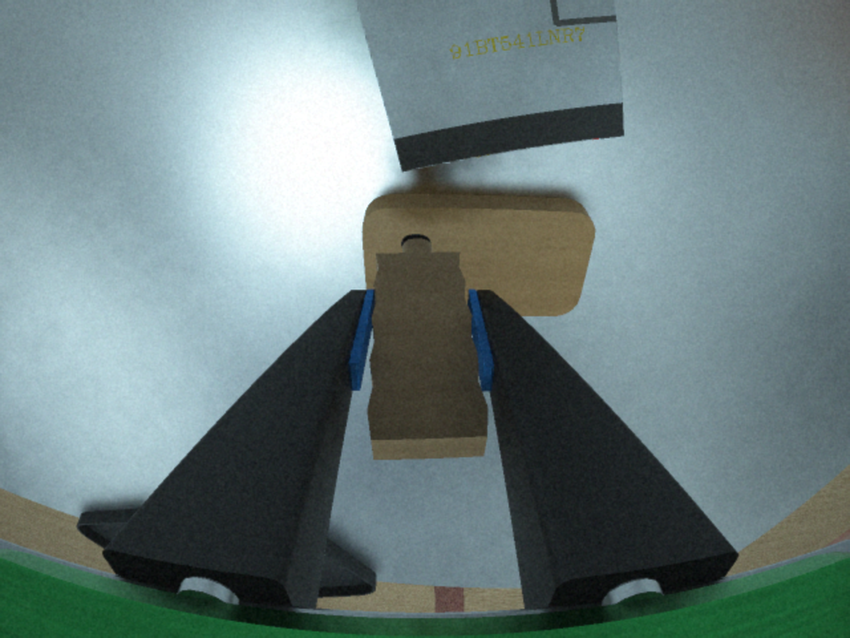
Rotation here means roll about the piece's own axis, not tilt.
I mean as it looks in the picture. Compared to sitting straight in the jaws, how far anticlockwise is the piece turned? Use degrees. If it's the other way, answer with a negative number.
0

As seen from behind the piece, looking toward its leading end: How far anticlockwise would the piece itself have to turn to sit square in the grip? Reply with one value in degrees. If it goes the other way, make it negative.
0

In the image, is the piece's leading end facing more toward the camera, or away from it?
away
